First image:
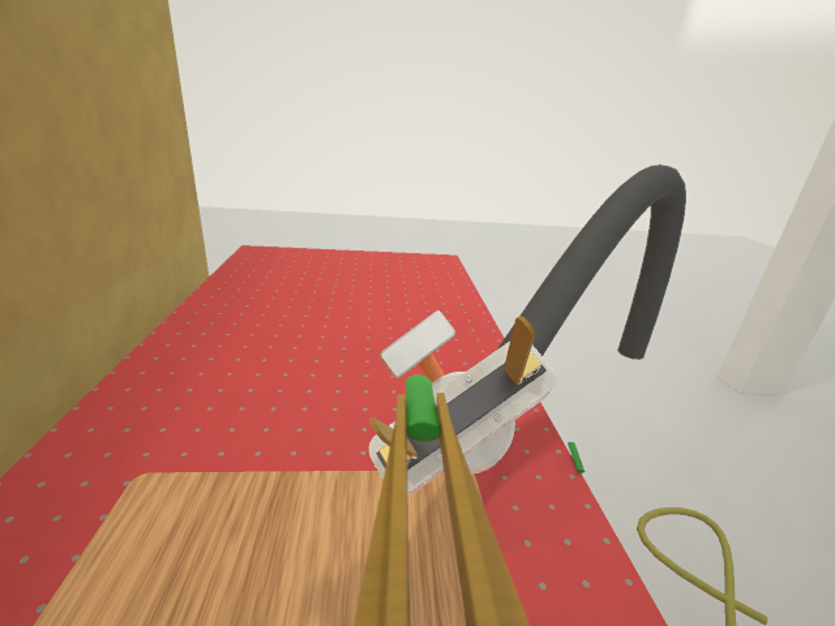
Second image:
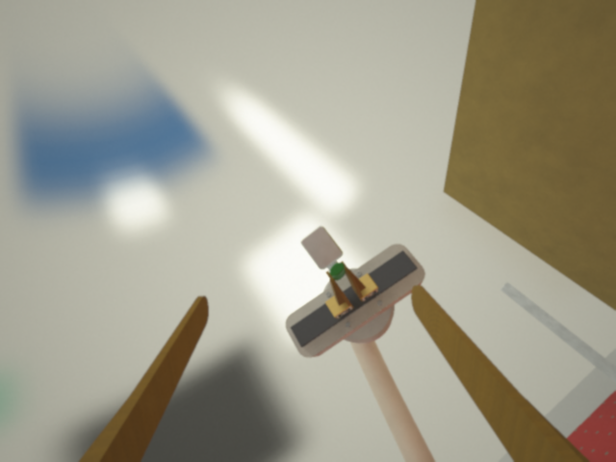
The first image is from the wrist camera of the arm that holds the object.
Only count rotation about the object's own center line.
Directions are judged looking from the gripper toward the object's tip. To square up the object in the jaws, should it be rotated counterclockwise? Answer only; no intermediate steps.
Yes
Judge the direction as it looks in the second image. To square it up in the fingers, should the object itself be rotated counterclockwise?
No
